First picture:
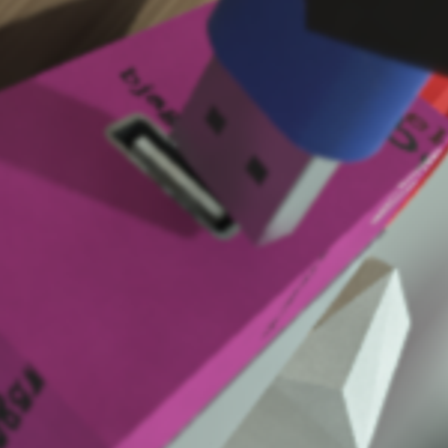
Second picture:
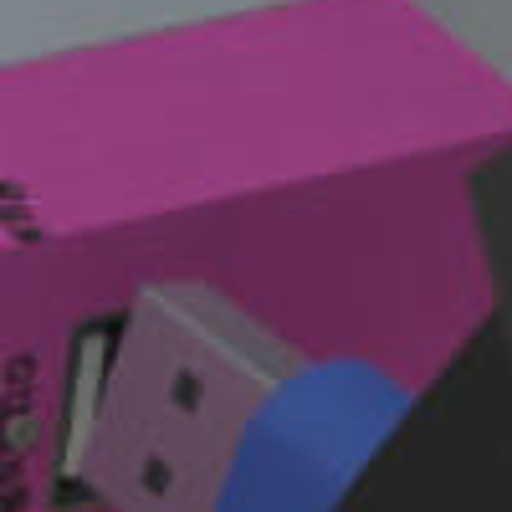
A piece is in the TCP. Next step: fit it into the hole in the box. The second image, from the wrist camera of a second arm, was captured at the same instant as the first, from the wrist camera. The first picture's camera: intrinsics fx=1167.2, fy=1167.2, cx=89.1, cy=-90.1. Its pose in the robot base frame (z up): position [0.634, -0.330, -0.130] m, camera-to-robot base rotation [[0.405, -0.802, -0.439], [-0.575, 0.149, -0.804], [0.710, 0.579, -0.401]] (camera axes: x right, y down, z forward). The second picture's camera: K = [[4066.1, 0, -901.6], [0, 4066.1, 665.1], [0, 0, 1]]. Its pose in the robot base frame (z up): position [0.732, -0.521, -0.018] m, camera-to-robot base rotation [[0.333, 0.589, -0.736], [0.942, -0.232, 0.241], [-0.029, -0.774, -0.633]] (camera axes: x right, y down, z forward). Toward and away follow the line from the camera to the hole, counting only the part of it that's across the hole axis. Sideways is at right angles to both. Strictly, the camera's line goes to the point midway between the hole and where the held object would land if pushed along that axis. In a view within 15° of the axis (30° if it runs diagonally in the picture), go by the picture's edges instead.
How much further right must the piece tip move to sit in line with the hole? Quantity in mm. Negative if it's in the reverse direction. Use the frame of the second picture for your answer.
-2.4

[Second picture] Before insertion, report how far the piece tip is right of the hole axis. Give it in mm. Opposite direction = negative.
2.4

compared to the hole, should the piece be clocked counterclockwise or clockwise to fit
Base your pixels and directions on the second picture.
counterclockwise

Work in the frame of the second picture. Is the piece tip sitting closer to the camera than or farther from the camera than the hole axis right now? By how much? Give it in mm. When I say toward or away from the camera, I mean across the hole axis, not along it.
Closer, 3.1 mm

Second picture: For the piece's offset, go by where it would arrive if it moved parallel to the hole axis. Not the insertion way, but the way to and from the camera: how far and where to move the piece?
3.1 mm farther from the camera

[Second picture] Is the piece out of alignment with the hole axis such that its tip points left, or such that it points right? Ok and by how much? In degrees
Left, 6 deg
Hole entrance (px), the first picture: (178, 173)
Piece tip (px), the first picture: (227, 184)
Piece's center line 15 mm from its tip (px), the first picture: (305, 56)
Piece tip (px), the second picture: (135, 377)
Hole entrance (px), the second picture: (106, 410)
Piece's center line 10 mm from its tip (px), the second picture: (255, 470)
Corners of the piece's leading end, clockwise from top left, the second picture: (138, 283), (200, 277), (132, 466), (71, 474)
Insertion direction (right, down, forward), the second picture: [-0.33, -0.59, 0.74]
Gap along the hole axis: 2.4 mm
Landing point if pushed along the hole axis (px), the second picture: (112, 353)
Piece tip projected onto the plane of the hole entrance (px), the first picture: (214, 204)
